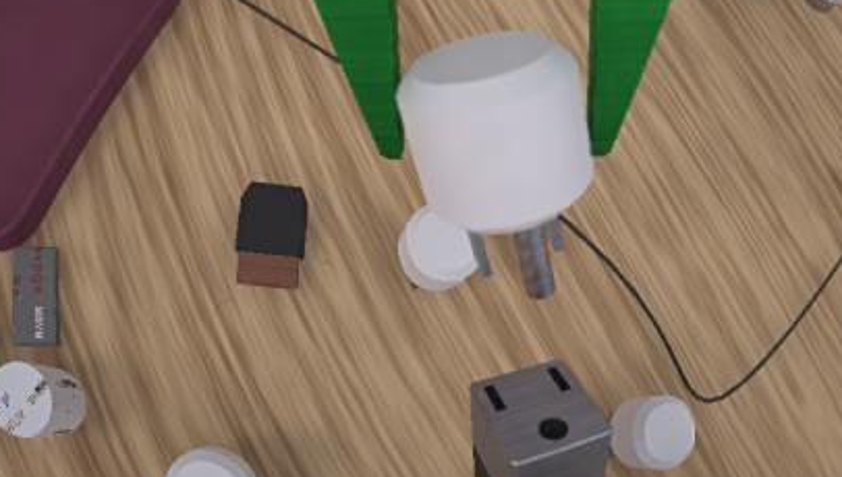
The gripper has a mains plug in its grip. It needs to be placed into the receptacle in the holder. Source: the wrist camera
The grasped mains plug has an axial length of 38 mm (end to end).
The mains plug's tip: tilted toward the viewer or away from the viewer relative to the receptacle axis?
away
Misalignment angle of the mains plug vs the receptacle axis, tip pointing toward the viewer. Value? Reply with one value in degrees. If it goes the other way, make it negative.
-4
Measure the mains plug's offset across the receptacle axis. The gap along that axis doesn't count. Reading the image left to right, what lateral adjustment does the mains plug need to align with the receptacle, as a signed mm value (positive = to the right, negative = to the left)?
+2.5 mm
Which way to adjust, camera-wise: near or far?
Near.
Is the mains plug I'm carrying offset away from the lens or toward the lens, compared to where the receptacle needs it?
It's offset away from the lens.
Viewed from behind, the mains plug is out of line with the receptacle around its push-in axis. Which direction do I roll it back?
Counterclockwise
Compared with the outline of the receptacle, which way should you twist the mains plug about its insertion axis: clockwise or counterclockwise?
Twist it counterclockwise.
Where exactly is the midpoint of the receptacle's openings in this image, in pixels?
[539, 406]
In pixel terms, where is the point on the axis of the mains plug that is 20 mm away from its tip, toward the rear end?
[505, 166]
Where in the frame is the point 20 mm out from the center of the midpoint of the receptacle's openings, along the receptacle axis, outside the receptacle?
[542, 321]
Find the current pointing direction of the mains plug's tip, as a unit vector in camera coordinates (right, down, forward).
[0.20, 0.90, 0.39]
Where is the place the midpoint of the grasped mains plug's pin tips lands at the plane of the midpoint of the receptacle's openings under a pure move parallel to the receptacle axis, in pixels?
[526, 379]
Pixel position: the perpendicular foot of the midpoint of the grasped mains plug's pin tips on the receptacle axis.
[543, 297]
